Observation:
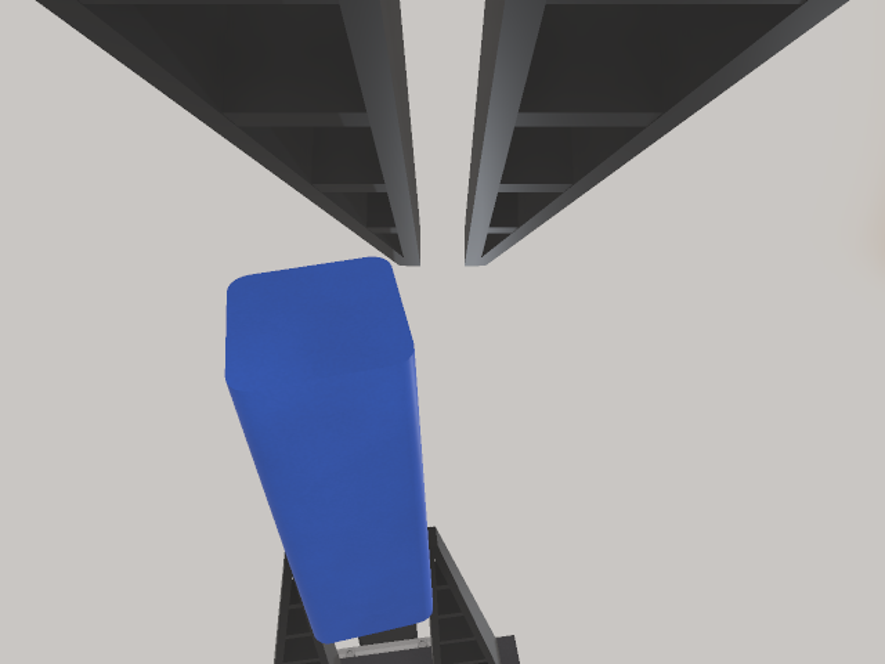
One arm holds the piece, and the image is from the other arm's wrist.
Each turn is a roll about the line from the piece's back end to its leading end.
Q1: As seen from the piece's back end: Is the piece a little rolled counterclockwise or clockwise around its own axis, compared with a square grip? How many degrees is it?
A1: clockwise, 6 deg
